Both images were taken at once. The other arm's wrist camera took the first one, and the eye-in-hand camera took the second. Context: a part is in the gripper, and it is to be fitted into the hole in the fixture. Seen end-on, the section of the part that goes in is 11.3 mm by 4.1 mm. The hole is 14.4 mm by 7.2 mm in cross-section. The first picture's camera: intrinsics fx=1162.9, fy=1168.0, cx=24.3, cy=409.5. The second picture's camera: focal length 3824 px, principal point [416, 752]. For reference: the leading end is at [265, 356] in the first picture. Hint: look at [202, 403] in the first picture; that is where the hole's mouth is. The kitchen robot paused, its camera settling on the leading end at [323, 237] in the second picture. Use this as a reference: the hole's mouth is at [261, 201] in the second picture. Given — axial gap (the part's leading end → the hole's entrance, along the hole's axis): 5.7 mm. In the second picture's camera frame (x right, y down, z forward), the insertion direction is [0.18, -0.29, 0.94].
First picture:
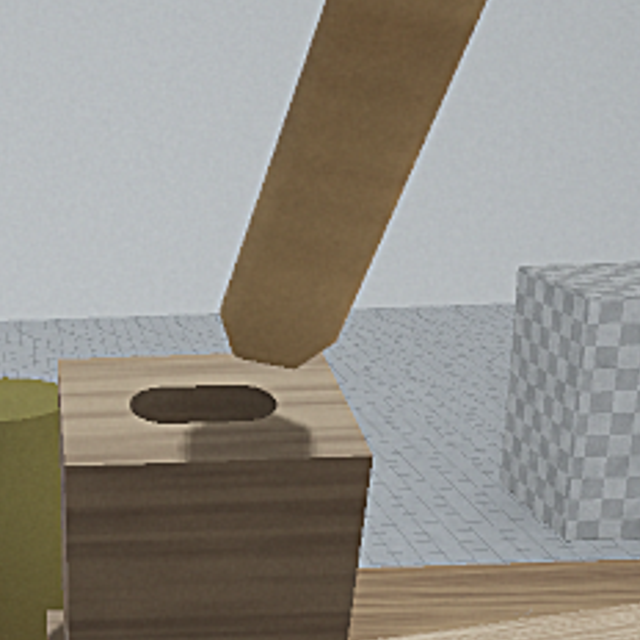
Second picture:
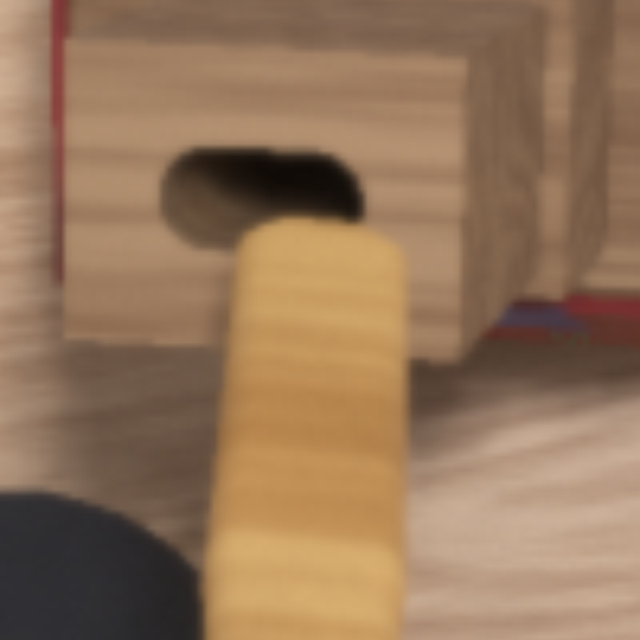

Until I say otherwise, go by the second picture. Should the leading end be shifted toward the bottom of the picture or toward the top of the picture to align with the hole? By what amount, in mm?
1.4 mm up
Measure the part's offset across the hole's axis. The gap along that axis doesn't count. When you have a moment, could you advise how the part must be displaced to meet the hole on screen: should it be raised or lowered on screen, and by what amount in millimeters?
Raised, 1.4 mm
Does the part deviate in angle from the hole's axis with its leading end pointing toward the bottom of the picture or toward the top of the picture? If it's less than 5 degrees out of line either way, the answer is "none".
up
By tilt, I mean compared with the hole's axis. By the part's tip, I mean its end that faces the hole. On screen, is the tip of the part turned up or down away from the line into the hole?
up
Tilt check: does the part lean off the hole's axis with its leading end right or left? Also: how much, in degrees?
10 degrees left
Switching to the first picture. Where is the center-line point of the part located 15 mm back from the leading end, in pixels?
[317, 225]
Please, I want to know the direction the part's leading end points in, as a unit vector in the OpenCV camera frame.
[-0.15, 0.72, 0.68]
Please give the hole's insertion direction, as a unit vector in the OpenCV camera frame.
[0.03, 0.86, 0.50]
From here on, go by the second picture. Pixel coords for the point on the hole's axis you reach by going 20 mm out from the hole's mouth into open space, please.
[191, 248]
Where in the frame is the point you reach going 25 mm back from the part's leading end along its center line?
[314, 396]
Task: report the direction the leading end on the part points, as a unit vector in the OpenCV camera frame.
[0.00, -0.51, 0.86]
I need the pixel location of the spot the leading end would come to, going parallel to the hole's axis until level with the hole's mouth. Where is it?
[340, 223]
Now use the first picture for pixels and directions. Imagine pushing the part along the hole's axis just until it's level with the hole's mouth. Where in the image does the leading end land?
[261, 408]
